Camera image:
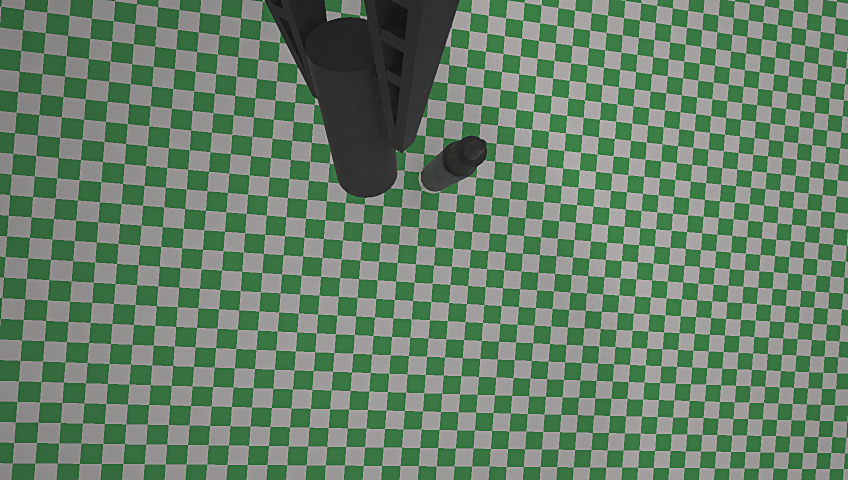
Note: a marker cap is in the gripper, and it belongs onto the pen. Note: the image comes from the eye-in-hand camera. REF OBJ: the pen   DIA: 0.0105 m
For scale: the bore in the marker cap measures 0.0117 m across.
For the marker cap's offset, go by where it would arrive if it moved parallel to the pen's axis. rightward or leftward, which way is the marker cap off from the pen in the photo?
leftward
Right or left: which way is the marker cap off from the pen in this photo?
It's off to the left.
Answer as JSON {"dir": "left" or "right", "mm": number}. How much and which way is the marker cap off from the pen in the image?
{"dir": "left", "mm": 31.8}
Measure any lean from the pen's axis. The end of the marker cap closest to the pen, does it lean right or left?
It leans right.
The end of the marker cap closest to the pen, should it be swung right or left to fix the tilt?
It should be swung left.
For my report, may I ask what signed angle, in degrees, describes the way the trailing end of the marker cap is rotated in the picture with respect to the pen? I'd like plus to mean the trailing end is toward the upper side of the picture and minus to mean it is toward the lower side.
+30°
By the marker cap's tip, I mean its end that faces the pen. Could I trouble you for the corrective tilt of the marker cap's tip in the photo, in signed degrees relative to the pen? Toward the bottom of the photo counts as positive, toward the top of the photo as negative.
-30°
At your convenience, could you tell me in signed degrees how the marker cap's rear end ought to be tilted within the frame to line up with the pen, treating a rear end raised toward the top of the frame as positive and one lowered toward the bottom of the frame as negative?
-30°
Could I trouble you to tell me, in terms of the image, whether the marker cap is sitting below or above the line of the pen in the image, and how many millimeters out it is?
Below, 9.9 mm
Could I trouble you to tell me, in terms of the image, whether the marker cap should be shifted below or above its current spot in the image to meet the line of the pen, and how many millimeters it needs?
Above, 9.9 mm
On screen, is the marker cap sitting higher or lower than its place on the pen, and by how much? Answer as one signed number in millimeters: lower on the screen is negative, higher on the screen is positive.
-9.9 mm
